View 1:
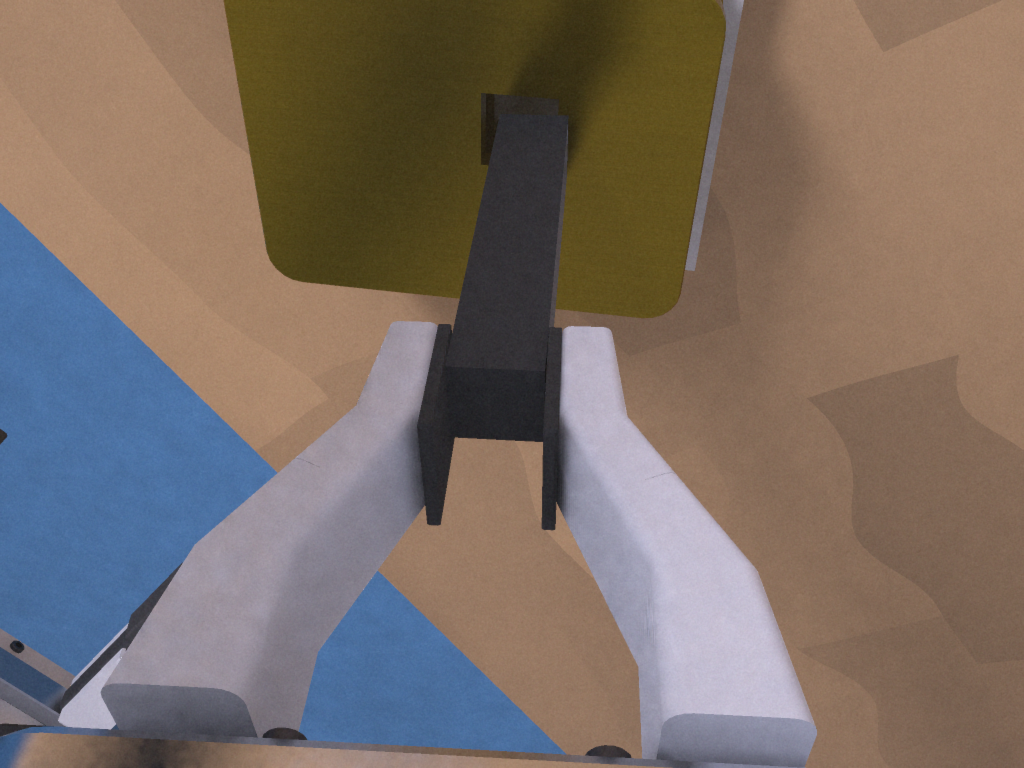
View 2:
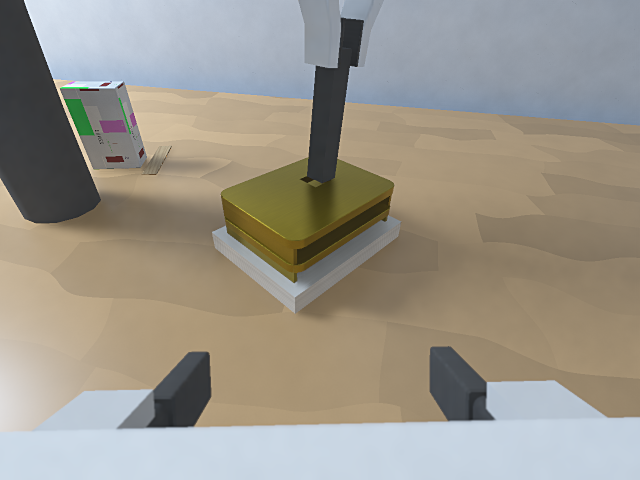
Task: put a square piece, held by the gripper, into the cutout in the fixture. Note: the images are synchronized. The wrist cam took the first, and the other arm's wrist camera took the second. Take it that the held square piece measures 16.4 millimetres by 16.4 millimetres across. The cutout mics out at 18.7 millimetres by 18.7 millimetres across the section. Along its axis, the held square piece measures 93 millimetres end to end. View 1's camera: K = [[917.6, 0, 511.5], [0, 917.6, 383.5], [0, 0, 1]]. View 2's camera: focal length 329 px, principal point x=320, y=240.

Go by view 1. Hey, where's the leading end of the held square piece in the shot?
x=534, y=146
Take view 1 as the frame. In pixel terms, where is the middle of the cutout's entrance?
x=518, y=133
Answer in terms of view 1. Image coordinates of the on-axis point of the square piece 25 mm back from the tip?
x=526, y=198
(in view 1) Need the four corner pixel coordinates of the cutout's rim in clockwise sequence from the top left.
x=481, y=92, x=558, y=99, x=554, y=171, x=480, y=164
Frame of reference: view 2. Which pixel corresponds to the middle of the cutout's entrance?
x=315, y=179
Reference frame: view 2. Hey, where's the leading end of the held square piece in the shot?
x=320, y=177
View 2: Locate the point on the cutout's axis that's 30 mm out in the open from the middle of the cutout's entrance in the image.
x=316, y=144
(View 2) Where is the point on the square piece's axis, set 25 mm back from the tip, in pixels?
x=324, y=147
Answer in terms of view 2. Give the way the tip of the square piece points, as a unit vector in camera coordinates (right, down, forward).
[-0.10, 0.80, 0.59]
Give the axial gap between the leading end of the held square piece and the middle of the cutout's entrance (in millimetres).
2
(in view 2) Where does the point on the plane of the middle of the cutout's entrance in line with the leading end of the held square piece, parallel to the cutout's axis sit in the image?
x=320, y=178
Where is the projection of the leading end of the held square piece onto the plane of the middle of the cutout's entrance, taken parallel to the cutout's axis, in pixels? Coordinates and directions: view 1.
x=534, y=143
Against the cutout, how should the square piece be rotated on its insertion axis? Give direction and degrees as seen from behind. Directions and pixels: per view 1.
Clockwise 2.0°
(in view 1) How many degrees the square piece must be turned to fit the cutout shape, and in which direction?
2.0° clockwise
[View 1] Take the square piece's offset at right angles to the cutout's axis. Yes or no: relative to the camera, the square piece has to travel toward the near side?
Yes
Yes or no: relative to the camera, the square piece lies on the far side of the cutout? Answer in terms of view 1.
Yes
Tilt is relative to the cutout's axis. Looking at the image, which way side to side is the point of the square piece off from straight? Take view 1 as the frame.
Left
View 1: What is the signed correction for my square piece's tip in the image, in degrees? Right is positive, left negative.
3.8°
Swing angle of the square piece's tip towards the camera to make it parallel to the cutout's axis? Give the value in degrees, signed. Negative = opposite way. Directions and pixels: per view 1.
-0.8
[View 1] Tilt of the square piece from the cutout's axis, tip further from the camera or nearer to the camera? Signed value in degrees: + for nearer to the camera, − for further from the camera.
+0.8
